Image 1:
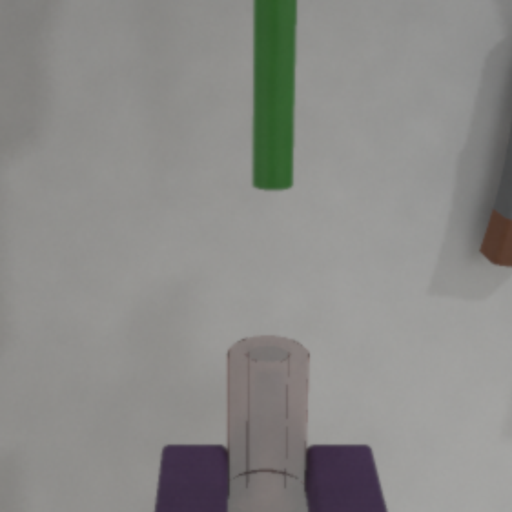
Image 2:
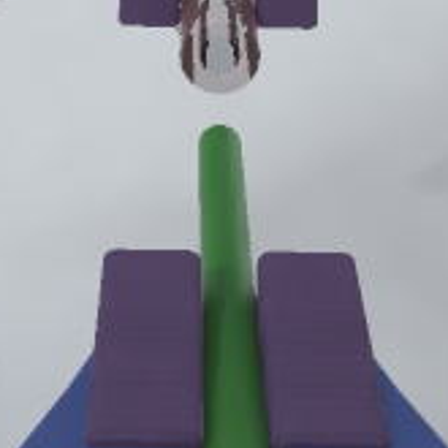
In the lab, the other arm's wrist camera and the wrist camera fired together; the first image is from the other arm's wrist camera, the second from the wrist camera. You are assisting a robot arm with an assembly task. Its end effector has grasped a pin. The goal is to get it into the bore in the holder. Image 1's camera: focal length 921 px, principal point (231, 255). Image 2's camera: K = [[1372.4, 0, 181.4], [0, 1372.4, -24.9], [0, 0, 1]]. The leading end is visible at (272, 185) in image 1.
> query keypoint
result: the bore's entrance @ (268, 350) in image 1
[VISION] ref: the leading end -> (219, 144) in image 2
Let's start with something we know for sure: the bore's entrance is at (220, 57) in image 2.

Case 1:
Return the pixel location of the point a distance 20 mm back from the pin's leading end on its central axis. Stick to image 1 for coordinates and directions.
(275, 14)
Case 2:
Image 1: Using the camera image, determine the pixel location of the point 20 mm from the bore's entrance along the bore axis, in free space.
(270, 195)
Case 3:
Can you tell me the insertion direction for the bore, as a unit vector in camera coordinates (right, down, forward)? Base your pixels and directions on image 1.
[0.00, 0.95, 0.33]
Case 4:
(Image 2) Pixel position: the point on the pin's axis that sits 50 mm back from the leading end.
(232, 392)
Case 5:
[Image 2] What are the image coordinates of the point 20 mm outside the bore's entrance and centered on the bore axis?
(223, 115)
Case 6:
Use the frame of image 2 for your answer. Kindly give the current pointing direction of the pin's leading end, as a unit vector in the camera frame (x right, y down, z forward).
[0.01, -0.27, 0.96]
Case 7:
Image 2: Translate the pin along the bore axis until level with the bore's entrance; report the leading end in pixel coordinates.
(216, 83)
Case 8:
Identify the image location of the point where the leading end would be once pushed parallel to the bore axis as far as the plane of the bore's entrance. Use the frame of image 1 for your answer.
(270, 339)
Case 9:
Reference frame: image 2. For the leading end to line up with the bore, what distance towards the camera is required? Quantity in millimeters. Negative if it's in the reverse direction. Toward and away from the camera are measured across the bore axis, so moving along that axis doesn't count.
3.4
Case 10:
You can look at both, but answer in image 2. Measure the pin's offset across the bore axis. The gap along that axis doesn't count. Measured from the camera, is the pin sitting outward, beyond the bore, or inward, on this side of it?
Outward
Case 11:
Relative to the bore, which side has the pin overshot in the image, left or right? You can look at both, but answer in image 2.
Left
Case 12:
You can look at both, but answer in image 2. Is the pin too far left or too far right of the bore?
left
